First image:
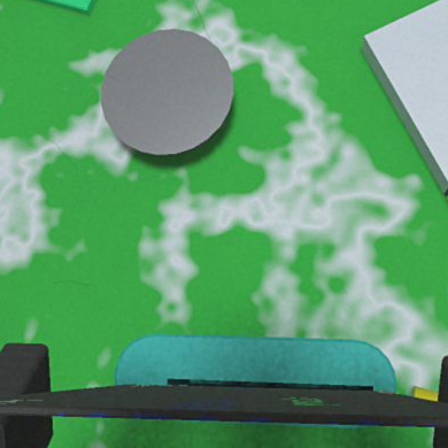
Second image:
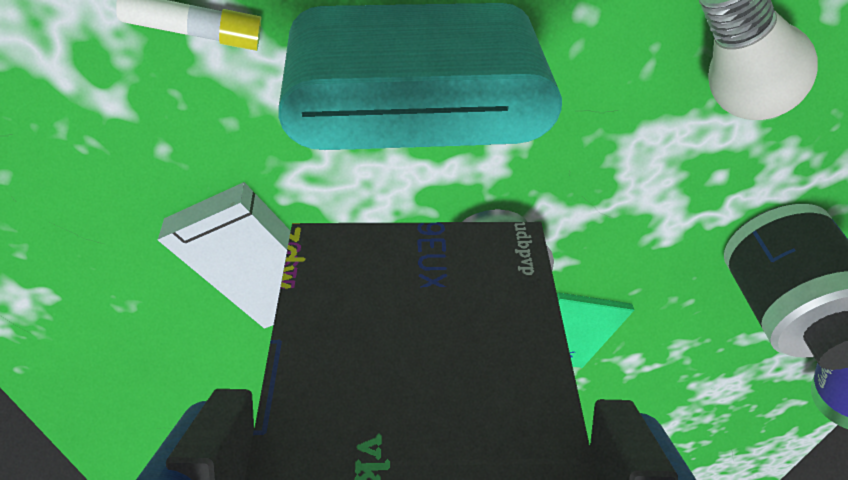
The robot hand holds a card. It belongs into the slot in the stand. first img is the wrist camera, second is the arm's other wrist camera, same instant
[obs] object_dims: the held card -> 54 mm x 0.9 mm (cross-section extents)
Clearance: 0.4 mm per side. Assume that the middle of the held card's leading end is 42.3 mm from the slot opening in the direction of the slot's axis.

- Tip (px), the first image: (255, 389)
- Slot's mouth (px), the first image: (268, 385)
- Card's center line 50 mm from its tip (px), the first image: (245, 399)
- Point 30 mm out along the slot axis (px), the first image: (259, 387)
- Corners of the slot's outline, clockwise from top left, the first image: (170, 378), (370, 386), (370, 392), (169, 385)
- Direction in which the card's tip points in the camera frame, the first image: [0.04, 0.27, 0.96]
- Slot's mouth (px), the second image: (406, 111)
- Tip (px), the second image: (417, 223)
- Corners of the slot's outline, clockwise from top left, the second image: (304, 111), (506, 105), (505, 111), (304, 117)
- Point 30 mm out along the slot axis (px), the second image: (414, 186)
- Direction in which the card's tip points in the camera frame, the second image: [-0.02, -0.72, 0.69]
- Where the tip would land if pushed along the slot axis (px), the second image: (405, 111)
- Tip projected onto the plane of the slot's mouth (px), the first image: (269, 386)

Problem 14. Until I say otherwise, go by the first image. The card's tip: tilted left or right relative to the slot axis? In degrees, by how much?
Left, 4 deg

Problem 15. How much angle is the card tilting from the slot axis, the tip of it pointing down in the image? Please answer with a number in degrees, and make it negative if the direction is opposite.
0

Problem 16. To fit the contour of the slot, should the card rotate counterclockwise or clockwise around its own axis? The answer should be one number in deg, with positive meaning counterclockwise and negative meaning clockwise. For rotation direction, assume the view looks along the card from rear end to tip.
-1

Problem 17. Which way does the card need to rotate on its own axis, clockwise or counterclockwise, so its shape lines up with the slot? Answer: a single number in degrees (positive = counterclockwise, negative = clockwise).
-1
